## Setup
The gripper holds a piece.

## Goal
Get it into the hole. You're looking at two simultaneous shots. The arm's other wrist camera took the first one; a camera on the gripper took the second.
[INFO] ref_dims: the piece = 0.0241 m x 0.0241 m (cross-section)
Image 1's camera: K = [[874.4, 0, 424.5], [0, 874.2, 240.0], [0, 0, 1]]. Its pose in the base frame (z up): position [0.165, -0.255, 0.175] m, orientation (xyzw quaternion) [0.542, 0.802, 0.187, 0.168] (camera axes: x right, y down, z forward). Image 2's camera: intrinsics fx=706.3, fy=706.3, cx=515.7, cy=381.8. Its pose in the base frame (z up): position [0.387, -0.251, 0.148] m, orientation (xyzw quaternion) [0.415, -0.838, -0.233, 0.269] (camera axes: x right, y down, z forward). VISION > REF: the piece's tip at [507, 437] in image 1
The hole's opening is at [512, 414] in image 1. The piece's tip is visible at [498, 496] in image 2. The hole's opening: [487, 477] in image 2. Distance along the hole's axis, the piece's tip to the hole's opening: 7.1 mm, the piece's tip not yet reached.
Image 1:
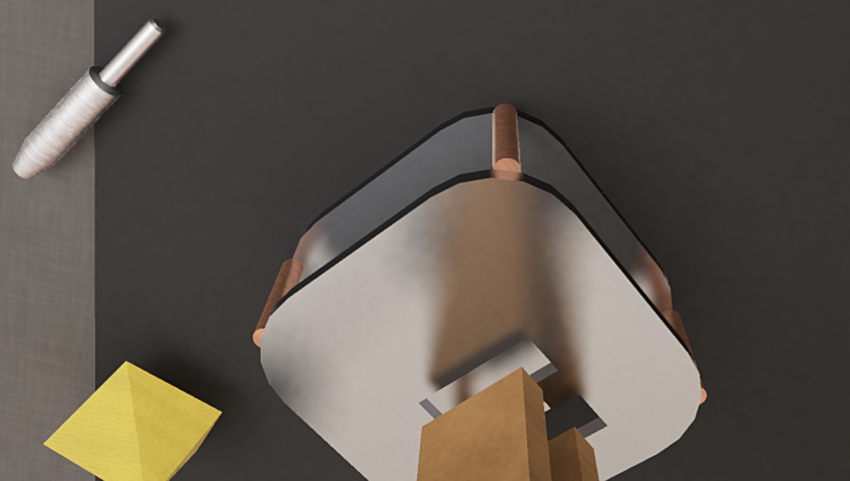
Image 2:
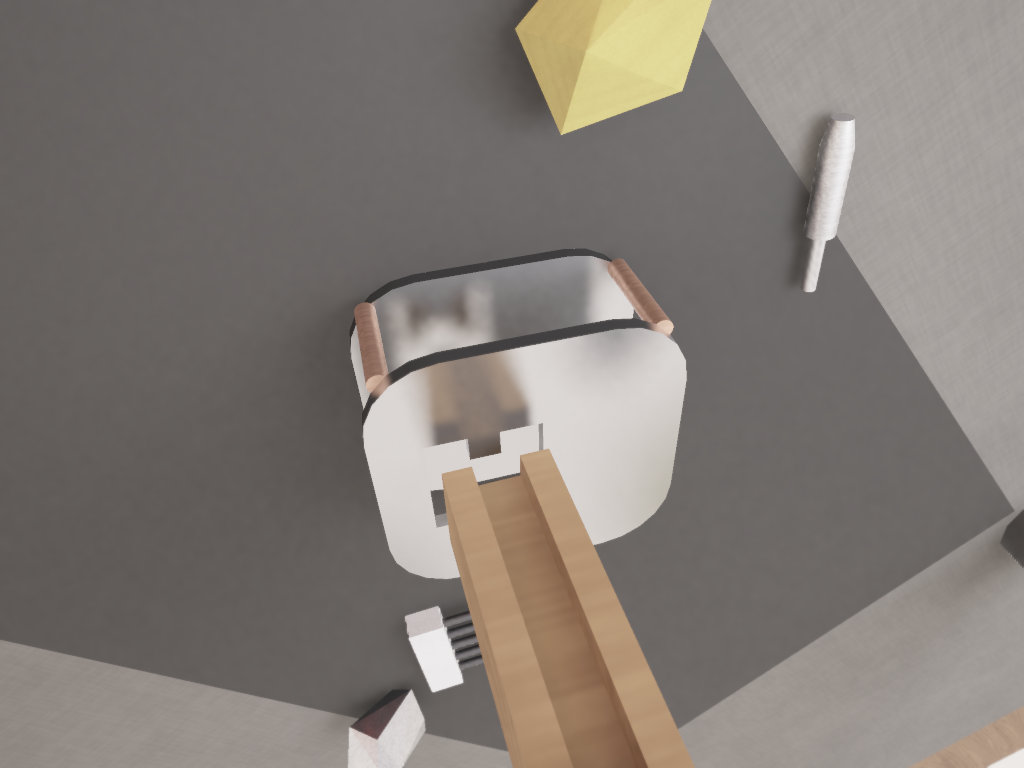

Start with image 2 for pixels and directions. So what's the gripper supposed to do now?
Tilt the piece's back end 2 degrees to the near side, pivoting on its tip. Then slide it straight in.
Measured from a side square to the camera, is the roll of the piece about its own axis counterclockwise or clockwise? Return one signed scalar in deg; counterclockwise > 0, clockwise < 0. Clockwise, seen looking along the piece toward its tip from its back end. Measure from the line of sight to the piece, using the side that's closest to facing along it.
-10
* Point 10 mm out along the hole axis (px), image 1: [514, 448]
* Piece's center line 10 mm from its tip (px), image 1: [509, 472]
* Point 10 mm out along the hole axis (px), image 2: [497, 509]
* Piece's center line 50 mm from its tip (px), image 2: [574, 709]
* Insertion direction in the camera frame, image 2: [-0.26, -0.61, 0.75]
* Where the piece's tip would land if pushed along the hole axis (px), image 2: [490, 474]
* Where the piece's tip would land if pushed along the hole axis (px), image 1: [507, 413]
